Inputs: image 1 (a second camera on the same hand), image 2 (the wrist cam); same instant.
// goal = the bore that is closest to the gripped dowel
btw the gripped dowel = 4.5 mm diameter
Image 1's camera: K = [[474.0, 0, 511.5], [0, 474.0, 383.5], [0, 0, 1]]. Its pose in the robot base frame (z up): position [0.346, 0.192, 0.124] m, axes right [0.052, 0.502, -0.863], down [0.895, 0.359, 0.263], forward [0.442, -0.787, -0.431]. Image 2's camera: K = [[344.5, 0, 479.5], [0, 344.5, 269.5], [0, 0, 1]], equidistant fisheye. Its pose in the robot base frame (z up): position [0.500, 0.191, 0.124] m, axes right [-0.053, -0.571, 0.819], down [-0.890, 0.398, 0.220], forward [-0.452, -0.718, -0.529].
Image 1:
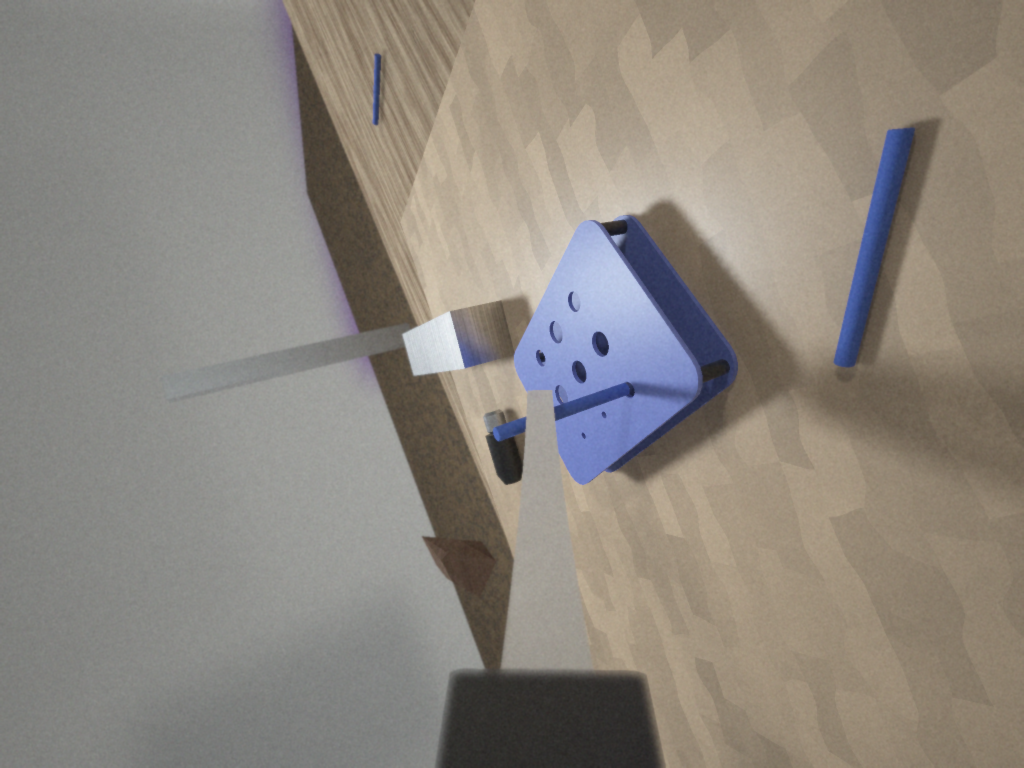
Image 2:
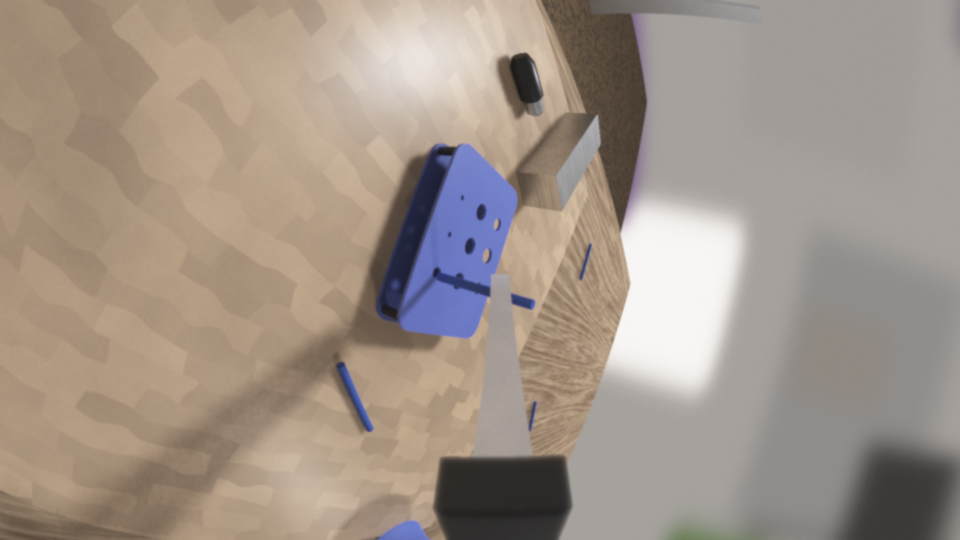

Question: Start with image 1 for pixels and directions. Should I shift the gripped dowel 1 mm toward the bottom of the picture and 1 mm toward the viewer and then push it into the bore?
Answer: Not yet. That move goes the wrong way. Shift the gripped dowel 1 mm toward the bottom of the picture and 1 mm away from the viewer. Then guide it straight in.
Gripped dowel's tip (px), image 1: (625, 388)
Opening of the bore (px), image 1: (628, 390)
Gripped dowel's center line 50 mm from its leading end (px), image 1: (499, 433)
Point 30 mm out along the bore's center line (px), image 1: (558, 415)
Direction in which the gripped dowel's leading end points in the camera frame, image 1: [0.86, -0.26, 0.43]
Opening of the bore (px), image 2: (436, 273)
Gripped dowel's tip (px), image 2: (439, 276)
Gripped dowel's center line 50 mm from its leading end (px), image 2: (530, 304)
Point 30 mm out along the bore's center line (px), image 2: (487, 288)
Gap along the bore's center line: 2 mm
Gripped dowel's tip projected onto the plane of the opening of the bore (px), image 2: (436, 275)
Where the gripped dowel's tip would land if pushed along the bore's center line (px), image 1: (629, 387)
